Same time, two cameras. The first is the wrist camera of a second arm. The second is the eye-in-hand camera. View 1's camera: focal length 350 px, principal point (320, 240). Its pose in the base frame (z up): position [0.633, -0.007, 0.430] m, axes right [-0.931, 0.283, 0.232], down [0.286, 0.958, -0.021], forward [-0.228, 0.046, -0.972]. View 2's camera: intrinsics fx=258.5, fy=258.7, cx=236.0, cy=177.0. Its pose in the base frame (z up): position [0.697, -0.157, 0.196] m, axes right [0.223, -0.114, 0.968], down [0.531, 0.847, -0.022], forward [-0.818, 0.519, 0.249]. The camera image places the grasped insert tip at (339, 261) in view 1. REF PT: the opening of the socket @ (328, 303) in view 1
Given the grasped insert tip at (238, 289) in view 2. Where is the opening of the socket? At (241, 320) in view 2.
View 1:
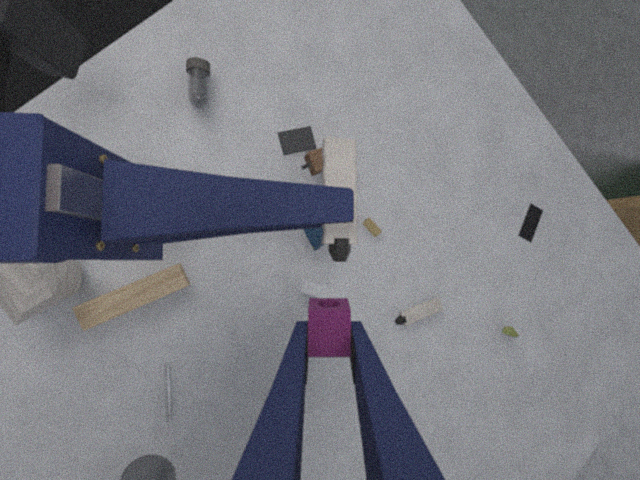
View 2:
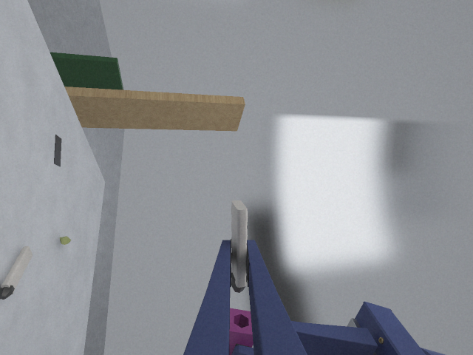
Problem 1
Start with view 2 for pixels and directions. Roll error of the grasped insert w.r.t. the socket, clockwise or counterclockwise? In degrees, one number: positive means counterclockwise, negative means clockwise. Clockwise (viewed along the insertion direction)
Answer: +14
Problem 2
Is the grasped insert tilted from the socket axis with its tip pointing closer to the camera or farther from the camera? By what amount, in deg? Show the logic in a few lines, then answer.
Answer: Tip at (238, 289)
50 mm back along its center line: (238, 229)
If it were straight, that would be at (252, 230)
The difference has a component of 1.2 px closer to the camera
At about 0.61 px/mm, that's 1.2 / 0.61 = 2.0 mm
Its back end leans asin(2.0 / 50) = 2° that way, so its tip points farther from the camera
Answer: 2° farther
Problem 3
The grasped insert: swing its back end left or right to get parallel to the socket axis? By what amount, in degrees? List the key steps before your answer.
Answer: Tip at (238, 289)
50 mm back along its center line: (238, 229)
If it were straight, that would be at (252, 230)
The difference has a component of 13.6 px left
At about 1.41 px/mm, that's 13.6 / 1.41 = 9.6 mm
Its back end leans asin(9.6 / 50) = 11° that way, so its tip points right
Answer: 11° right
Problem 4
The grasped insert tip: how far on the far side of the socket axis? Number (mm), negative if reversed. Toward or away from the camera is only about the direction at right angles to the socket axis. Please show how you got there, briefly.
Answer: View 2: tip at (238, 289), socket at (241, 320)
View 1: tip at (339, 261), socket at (328, 303)
Let g be the gap along the axis, d the offset away from view 2's camera, and s the offset to the right in view 2
s ≈ -7.8 mm
In view 2 it looks 19.1 mm out along the axis: 0.74 g + 0.67 d + 0.02 s = 19.1
In view 1 it looks 5.9 mm across the axis (right is positive): 0.98 d - 0.18 s = 5.9
Solving: g = 21.9 mm, d = 4.6 mm
Answer: +4.6
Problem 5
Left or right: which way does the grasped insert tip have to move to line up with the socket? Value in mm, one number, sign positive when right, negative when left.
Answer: +7.8
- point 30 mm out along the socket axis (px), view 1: (329, 249)
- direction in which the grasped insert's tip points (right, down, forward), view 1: [0.00, 1.00, -0.06]
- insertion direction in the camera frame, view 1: [0.00, 0.99, 0.14]
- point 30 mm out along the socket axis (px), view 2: (249, 287)
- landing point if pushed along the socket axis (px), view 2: (232, 313)
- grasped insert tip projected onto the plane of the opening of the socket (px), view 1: (339, 299)
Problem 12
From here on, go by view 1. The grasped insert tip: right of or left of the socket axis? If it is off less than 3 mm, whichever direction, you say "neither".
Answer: right
